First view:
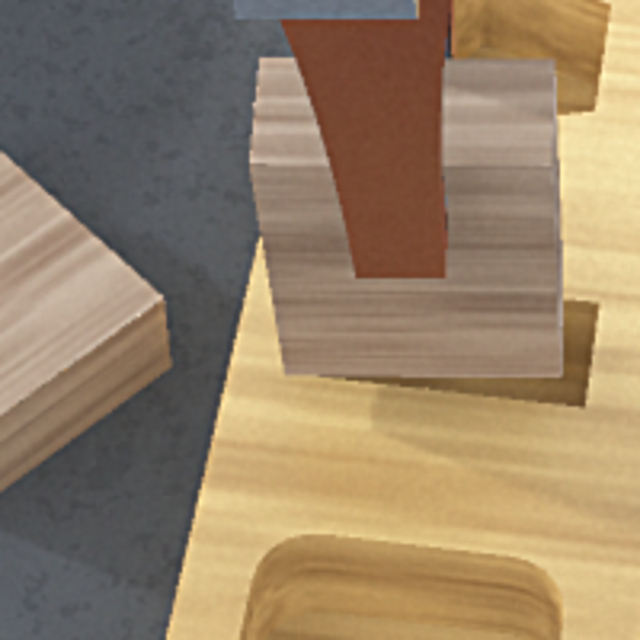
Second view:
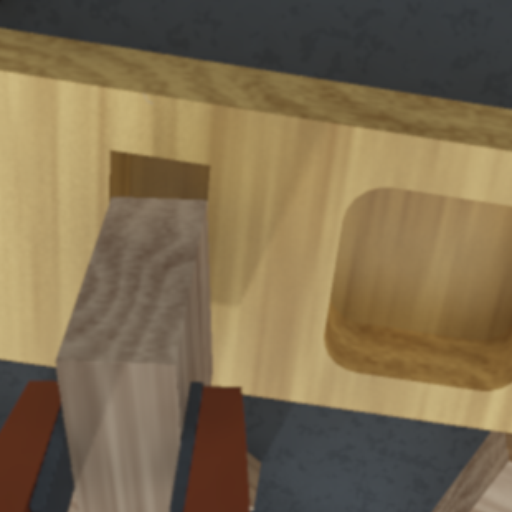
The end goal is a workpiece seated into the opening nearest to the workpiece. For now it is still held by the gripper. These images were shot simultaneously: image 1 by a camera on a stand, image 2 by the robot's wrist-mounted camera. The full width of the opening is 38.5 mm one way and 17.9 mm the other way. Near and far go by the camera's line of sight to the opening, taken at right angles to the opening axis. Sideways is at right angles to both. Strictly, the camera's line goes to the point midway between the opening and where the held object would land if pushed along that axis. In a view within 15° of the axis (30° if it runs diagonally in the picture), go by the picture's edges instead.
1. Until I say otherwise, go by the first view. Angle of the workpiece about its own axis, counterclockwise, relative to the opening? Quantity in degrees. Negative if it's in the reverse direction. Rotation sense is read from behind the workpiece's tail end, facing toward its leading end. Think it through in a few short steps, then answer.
Across its leading end, its midline runs from (289, 324) to (562, 326)
Matched to the opening, that would run from (290, 313) to (561, 337)
So it's rolled about 6° counterclockwise
Answer: 6

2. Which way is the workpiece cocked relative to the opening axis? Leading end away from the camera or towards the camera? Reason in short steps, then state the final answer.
Leading end at (425, 325)
10 mm back along its center line: (421, 283)
If it were straight, that would be at (424, 280)
The difference has a component of 3.3 px towards the camera
At about 6.0 px/mm, that's 3.3 / 6.0 = 0.5 mm
Its tail end leans asin(0.5 / 10) = 3° that way, so its leading end points away from the camera
Answer: away

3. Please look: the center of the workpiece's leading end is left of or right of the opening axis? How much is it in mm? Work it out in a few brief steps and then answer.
Leading end at (425, 325), opening at (453, 338)
Gap along the axis ≈ 6.7 mm
Pushed straight in, it lands at (425, 354)
Its miss has a component of 28.2 px left
Scale that way ≈ 7.3 px/mm
Offset = 28.2 / 7.3 = 3.9 mm
Answer: left, 3.9 mm

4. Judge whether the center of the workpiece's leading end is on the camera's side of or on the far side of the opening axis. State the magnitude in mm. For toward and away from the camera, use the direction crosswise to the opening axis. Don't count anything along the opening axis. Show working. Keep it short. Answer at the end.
The first view: leading end at (425, 325), opening at (453, 338)
The second view: leading end at (165, 288), opening at (155, 253)
Let g be the gap along the axis, d the offset away from the first view's camera, and s the offset to the right in the first view
s ≈ -3.9 mm
In the first view it looks 1.8 mm out along the axis: 0.59 g + 0.81 d + 0.01 s = 1.8
In the second view it looks 4.1 mm across the axis (right is positive): -0.9 d - 0.43 s = 4.1
Solving: g = 6.8 mm, d = -2.7 mm
Answer: camera's side, 2.7 mm

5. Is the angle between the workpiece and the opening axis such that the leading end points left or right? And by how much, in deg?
right, 3°

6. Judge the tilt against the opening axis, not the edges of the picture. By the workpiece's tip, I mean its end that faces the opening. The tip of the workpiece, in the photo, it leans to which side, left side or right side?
right

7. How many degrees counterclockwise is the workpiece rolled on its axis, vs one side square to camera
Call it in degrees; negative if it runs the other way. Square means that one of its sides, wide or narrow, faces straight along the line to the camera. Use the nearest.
-8
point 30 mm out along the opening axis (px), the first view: (453, 201)
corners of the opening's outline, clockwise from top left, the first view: (326, 271), (600, 302), (585, 407), (304, 375)
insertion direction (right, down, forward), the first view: [-0.01, 0.65, 0.76]
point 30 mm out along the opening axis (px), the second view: (121, 338)
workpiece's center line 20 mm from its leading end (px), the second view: (151, 352)
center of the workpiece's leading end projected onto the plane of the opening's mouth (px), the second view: (171, 271)

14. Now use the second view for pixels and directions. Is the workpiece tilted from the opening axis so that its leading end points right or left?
left

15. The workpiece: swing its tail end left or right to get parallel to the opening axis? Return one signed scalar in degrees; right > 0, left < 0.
-4
